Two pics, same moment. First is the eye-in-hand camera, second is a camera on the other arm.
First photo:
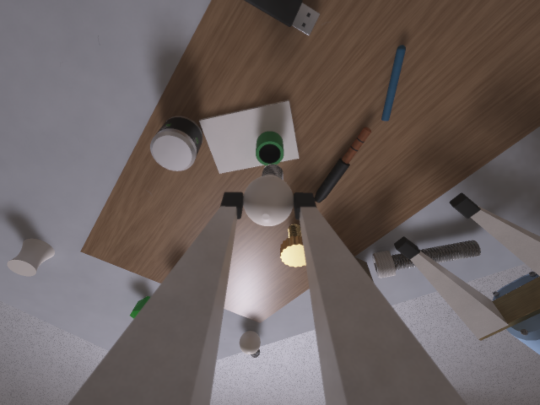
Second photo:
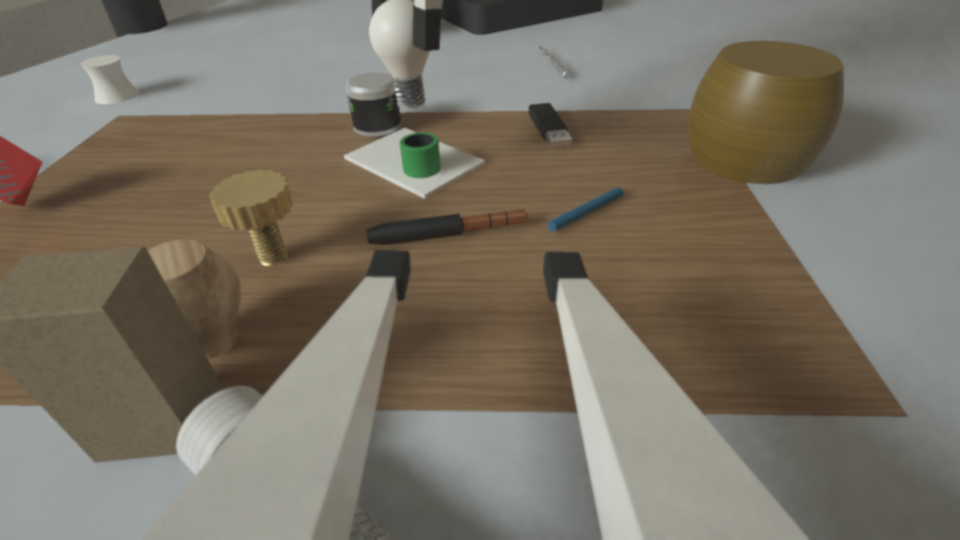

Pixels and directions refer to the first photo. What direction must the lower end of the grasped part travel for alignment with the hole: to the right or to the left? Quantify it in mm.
2.0 mm left
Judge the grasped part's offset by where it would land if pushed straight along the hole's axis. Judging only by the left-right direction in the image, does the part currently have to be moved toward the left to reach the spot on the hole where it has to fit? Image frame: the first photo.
Yes
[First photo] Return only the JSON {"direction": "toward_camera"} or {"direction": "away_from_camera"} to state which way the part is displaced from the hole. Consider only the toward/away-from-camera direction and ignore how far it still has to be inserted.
{"direction": "away_from_camera"}
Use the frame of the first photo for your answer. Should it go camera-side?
Yes.
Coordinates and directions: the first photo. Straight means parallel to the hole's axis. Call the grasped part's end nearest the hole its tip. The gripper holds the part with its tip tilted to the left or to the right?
The tip is tilted to the right.
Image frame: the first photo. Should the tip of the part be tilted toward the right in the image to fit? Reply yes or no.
no
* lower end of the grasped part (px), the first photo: (272, 172)
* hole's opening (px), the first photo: (269, 154)
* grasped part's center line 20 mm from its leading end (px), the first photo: (270, 189)
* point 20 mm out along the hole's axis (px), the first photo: (269, 168)
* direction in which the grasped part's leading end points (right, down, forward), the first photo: [0.09, -0.60, 0.80]
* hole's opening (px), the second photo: (418, 140)
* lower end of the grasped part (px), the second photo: (411, 103)
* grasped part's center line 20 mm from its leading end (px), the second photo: (405, 60)
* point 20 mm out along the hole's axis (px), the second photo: (414, 102)
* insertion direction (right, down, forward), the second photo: [0.03, 0.77, 0.64]
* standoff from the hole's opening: 20.6 mm
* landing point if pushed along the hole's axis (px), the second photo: (416, 143)
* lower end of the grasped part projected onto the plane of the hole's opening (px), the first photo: (272, 157)
